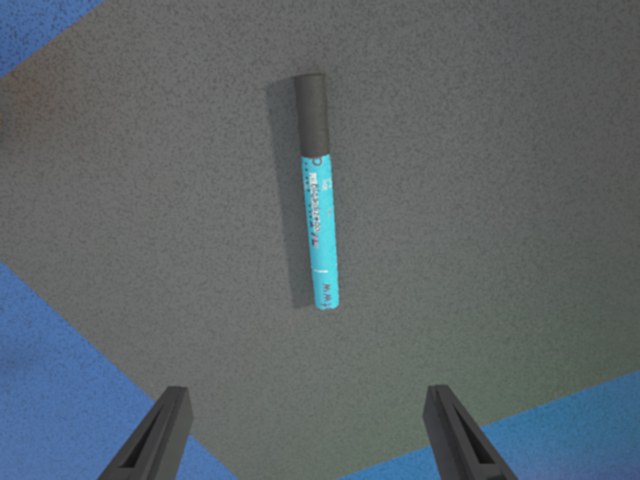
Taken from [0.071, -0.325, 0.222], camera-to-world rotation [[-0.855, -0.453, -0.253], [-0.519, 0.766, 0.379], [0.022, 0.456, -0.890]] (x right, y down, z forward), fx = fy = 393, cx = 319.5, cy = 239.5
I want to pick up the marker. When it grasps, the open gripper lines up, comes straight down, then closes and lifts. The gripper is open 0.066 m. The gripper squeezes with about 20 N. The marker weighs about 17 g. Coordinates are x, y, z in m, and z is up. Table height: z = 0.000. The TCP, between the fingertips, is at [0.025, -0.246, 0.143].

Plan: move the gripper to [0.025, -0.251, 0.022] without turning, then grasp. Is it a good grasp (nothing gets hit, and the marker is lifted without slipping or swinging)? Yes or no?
No

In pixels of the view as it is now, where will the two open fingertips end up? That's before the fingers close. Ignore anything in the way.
[252, 215] and [372, 216]
